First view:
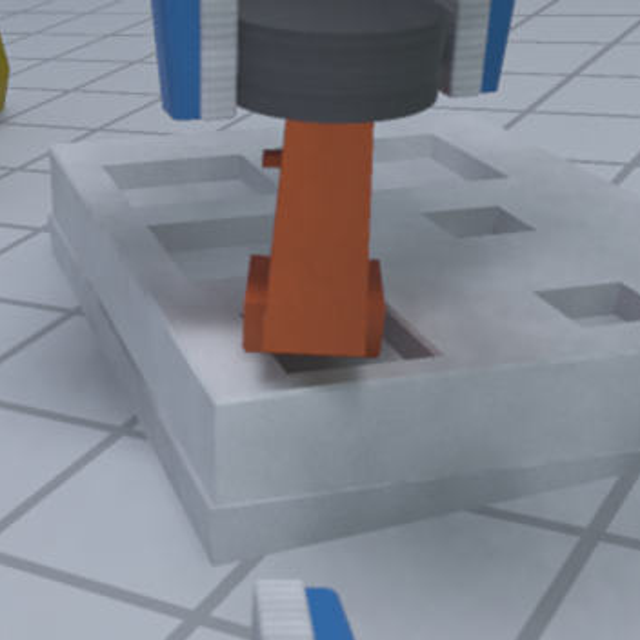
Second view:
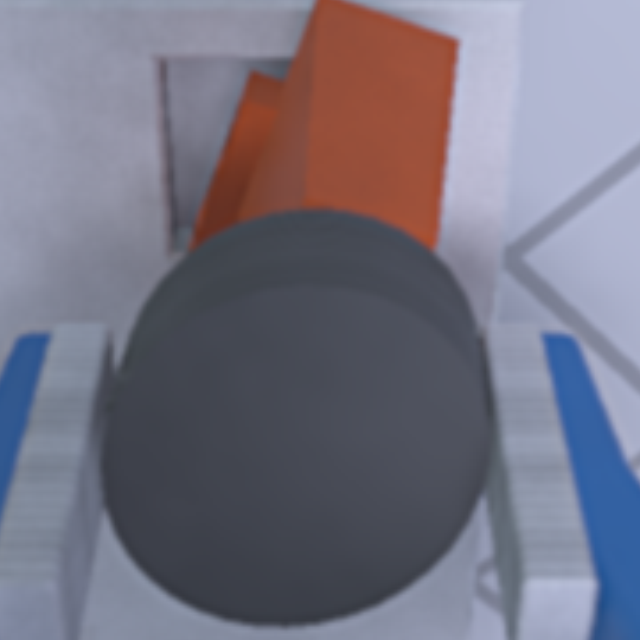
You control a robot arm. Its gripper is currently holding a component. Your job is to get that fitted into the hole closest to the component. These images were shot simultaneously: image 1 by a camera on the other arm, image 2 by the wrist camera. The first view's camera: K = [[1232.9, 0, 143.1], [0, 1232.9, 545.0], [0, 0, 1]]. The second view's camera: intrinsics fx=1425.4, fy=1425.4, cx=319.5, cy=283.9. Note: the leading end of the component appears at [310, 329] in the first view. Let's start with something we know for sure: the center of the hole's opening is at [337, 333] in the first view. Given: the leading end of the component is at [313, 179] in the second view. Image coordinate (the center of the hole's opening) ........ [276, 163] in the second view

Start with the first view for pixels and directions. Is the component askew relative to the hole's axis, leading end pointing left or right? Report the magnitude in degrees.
Left, 1.4°

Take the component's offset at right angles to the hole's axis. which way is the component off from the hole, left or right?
left

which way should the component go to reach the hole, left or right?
right

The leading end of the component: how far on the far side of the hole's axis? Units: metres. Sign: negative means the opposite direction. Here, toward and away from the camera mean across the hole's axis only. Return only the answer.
0.0002

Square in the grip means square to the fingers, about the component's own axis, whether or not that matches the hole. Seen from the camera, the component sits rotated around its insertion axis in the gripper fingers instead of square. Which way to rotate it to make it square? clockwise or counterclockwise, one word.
counterclockwise

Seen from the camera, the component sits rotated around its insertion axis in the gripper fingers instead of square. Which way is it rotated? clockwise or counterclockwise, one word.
clockwise

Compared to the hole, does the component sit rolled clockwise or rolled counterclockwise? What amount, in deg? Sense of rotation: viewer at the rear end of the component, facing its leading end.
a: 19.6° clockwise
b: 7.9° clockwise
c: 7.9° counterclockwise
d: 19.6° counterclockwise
a

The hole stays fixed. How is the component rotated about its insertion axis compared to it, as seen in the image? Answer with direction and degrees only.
clockwise 19.6 degrees
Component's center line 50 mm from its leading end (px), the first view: [330, 71]
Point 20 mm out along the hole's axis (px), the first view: [343, 237]
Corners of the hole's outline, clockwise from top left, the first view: [243, 314], [379, 300], [439, 354], [290, 372]
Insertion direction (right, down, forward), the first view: [0.02, 0.85, 0.53]
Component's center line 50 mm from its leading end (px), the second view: [297, 406]
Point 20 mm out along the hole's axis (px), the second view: [270, 243]
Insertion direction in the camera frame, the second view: [0.01, -0.57, 0.82]
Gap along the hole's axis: 0.0006 m
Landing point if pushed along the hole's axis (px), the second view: [313, 177]
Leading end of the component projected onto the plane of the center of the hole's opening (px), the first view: [310, 332]
